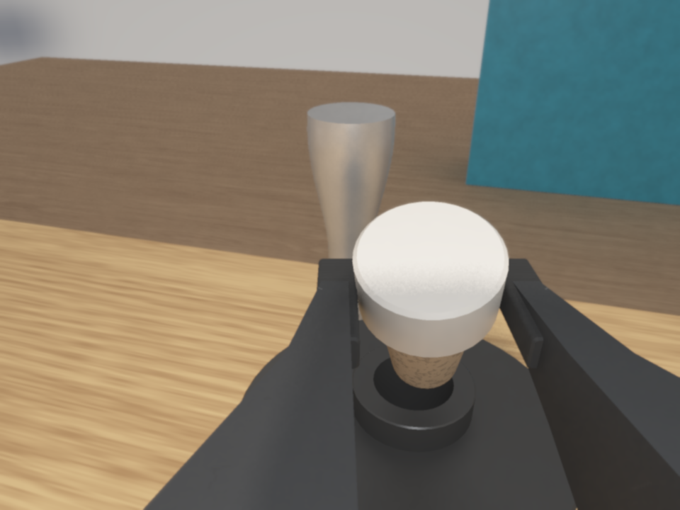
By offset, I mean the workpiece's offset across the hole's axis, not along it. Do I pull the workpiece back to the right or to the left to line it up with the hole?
left
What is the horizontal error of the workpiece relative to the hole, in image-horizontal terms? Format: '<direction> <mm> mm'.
right 3 mm
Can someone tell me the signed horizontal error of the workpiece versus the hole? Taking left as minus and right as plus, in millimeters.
+3 mm
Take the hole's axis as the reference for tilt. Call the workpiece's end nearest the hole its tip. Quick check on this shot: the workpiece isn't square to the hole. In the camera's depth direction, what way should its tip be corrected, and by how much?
Toward the camera, 21.0°
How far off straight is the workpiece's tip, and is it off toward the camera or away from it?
21.0°, away from the camera
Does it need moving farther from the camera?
Yes.
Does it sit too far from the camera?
No.
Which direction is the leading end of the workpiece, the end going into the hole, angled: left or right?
right
